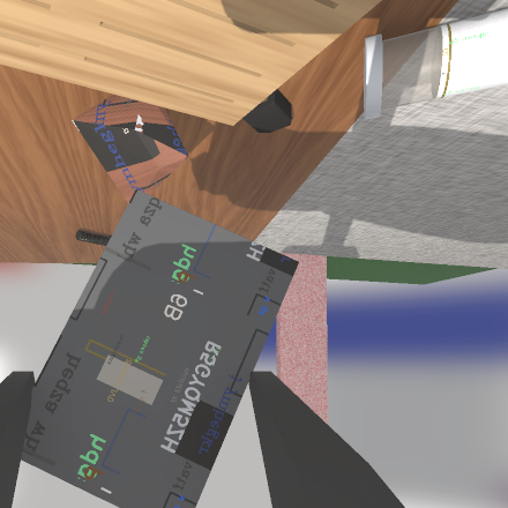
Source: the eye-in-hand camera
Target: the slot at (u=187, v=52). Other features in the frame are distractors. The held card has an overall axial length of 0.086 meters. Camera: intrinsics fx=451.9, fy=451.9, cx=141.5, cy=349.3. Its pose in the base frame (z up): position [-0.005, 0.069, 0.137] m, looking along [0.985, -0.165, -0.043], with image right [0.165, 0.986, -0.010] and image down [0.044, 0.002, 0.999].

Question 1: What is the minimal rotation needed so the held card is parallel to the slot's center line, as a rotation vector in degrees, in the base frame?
[-23, 13, 0]

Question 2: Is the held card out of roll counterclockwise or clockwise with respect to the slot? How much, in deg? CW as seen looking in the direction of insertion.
23° counterclockwise

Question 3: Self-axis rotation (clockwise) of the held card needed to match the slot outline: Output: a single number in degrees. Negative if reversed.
23

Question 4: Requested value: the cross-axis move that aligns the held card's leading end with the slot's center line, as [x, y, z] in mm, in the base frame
[-5.0, -8.9, 0.0]

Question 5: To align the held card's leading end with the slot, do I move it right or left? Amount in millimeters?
9 mm left

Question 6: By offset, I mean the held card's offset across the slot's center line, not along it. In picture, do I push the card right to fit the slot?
No

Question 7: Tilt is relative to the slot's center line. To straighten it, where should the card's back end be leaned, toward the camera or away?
It should be leaned away from the camera.

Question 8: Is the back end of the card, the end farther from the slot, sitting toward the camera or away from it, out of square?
Toward the camera

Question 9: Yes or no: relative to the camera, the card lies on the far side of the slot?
Yes

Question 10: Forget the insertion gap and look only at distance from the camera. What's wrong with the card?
Too far from the camera.

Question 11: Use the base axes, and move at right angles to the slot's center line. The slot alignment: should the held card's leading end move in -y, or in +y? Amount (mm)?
9 mm -y

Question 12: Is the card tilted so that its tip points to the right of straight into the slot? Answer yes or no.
yes

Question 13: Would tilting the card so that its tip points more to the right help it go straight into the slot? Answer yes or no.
no

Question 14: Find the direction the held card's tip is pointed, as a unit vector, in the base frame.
[0.21, 0.39, -0.90]
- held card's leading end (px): [216, 225]
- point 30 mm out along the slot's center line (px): [186, 149]
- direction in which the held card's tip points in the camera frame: [0.42, -0.89, 0.19]
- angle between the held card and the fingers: 47°
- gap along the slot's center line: 52 mm
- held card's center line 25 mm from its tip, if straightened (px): [216, 307]
